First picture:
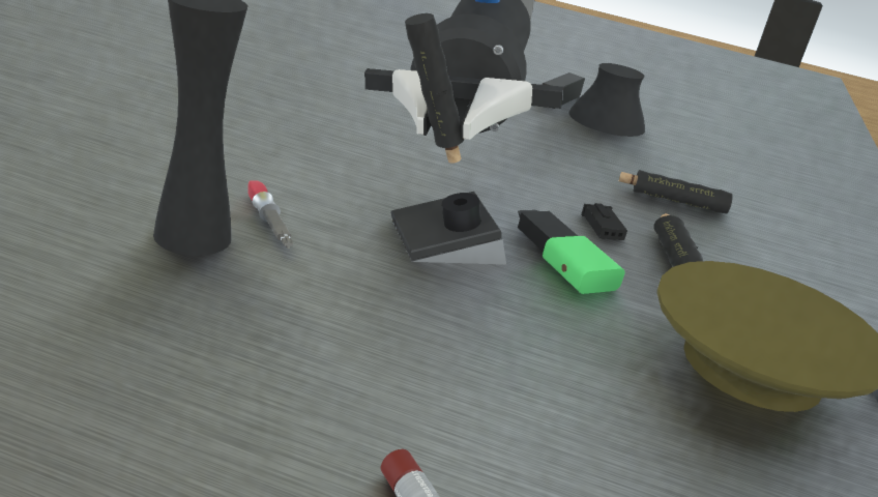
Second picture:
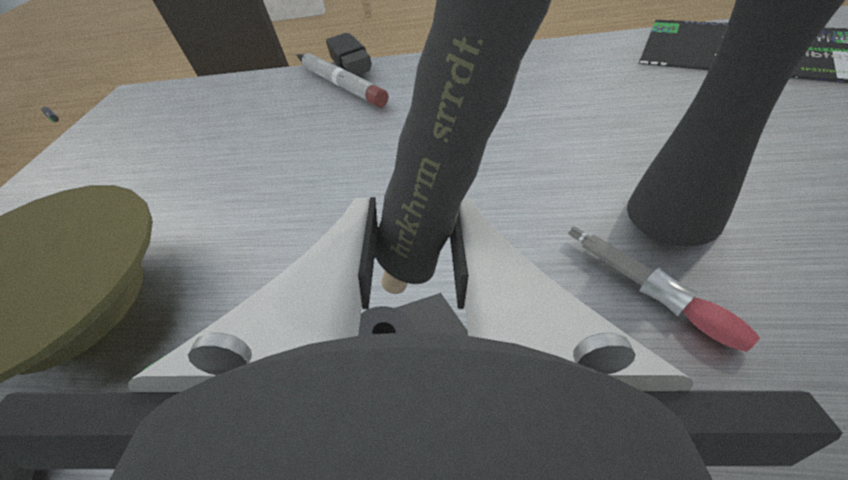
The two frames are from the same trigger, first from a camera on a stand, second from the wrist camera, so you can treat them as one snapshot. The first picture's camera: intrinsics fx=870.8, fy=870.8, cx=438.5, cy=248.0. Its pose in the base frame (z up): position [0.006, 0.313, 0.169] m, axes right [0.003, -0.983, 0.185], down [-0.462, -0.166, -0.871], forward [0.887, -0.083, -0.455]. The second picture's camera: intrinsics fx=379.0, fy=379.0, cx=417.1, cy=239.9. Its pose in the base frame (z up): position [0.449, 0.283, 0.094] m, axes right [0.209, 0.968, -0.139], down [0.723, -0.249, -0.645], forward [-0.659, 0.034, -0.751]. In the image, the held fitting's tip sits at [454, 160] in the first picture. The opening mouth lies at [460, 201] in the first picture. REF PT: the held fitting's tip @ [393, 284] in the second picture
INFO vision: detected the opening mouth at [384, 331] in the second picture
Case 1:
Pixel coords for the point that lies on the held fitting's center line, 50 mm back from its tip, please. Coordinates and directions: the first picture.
[429, 61]

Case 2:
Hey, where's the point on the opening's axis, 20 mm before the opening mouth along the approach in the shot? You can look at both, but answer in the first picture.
[456, 165]

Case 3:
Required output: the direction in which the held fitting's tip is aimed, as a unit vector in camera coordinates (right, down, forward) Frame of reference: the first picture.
[0.23, 0.84, 0.49]

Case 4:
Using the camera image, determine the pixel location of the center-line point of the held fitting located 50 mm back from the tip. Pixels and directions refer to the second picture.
[461, 83]

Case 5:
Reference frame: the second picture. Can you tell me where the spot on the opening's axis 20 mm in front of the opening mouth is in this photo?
[390, 284]

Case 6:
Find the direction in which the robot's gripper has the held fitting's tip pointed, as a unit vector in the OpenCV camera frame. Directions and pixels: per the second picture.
[-0.26, 0.72, 0.64]

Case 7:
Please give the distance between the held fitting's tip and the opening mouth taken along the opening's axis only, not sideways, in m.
0.0220 m

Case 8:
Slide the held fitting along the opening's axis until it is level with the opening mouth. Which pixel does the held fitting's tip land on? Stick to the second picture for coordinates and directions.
[386, 336]

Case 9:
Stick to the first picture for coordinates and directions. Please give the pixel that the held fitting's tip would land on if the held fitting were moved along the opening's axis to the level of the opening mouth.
[459, 200]

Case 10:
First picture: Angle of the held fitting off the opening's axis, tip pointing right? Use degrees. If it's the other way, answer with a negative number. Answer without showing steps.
+6.9

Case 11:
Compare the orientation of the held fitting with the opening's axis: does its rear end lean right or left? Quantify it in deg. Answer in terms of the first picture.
Left, 6.9°

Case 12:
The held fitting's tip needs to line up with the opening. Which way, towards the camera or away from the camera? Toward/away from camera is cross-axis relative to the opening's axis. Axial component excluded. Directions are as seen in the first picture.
Towards

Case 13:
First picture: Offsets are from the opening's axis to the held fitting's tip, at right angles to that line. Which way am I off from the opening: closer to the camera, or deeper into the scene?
Deeper into the scene.

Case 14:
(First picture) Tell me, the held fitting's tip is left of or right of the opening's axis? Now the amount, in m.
Left, 0.0004 m

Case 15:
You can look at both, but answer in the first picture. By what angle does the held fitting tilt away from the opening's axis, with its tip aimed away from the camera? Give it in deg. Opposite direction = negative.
-2.4

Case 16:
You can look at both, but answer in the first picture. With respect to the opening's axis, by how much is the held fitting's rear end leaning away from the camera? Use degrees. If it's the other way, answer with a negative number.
+2.4

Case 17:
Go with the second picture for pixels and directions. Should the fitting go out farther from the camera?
Yes

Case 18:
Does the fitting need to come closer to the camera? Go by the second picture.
No.
